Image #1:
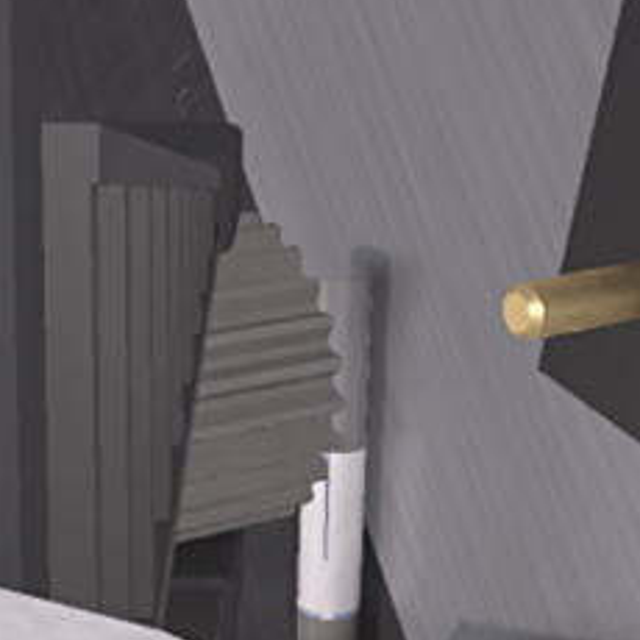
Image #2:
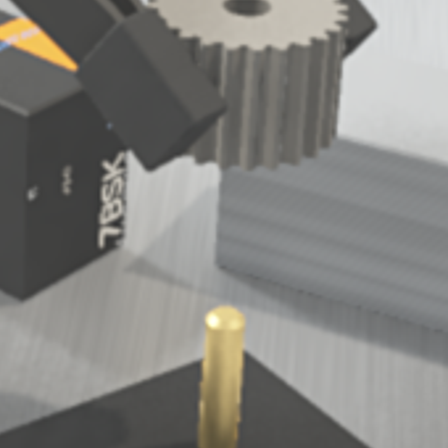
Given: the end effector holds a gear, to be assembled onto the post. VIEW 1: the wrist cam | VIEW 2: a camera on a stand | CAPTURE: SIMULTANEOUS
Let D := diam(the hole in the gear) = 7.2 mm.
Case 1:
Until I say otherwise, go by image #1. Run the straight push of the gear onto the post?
Yes. It's lined up and straight, so push it straight on.
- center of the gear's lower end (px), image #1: (251, 362)
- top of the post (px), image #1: (516, 312)
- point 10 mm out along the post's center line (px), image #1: (441, 326)
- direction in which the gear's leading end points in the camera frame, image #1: [0.81, -0.09, 0.58]
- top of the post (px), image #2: (226, 313)
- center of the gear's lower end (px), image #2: (239, 123)
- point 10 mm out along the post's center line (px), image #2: (230, 258)
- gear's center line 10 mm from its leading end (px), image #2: (243, 63)
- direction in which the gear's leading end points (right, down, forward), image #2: [-0.05, 0.90, 0.44]
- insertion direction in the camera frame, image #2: [-0.05, 0.90, 0.44]
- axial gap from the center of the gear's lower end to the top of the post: 33.0 mm
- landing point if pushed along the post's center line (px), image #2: (226, 313)
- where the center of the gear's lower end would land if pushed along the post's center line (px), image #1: (516, 312)

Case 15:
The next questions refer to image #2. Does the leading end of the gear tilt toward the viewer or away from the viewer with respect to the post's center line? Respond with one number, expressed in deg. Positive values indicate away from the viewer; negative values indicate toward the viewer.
0
